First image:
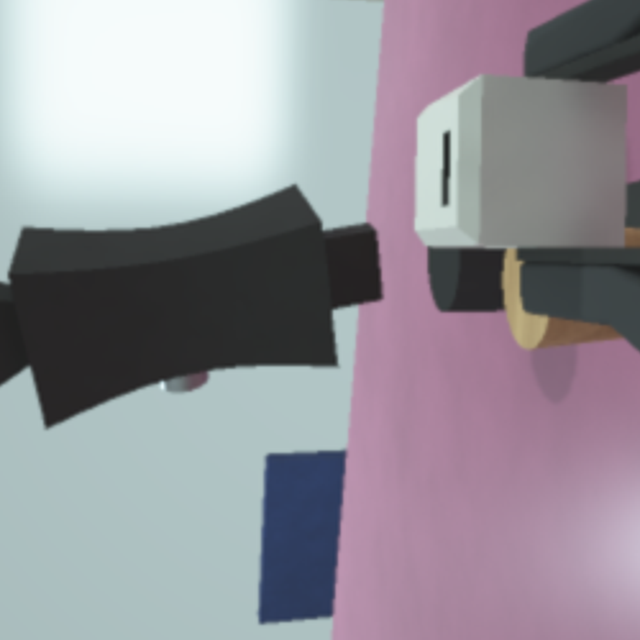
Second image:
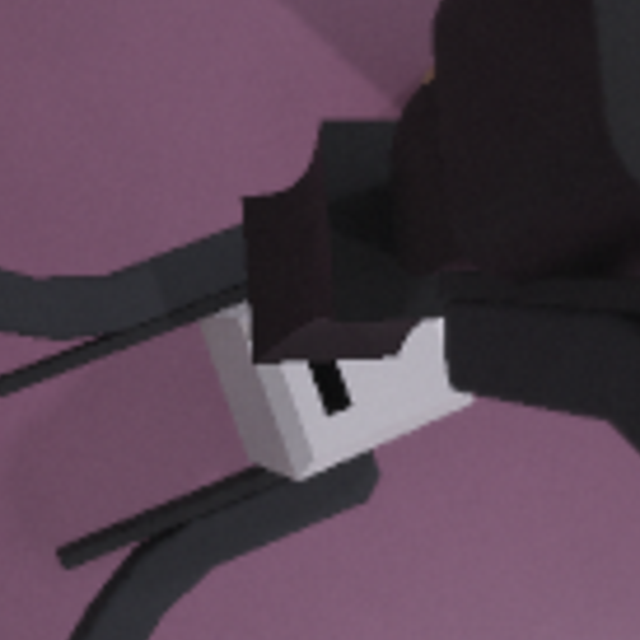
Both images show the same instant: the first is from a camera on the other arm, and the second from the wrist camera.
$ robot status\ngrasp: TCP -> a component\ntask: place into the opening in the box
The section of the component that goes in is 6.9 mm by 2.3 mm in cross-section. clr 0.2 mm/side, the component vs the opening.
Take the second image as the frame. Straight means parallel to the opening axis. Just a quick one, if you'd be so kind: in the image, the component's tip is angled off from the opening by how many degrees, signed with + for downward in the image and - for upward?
+10°

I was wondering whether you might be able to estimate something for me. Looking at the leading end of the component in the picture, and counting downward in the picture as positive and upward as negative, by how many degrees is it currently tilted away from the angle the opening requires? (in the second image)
+10°

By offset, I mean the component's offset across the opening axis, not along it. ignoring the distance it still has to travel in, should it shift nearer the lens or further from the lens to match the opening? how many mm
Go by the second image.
further from the lens, 5.8 mm

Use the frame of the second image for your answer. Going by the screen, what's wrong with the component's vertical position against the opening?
It's high

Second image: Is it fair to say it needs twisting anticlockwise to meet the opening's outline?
Yes

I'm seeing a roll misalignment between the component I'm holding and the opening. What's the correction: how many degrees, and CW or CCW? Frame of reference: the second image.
19° CCW

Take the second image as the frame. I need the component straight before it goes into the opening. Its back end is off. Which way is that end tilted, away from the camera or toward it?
Toward the camera.
